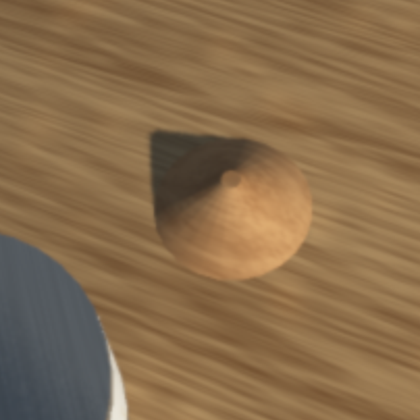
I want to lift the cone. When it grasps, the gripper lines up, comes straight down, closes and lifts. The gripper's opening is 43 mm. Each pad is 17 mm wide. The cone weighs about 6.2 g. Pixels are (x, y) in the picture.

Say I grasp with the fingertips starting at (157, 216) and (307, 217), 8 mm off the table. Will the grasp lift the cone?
No.
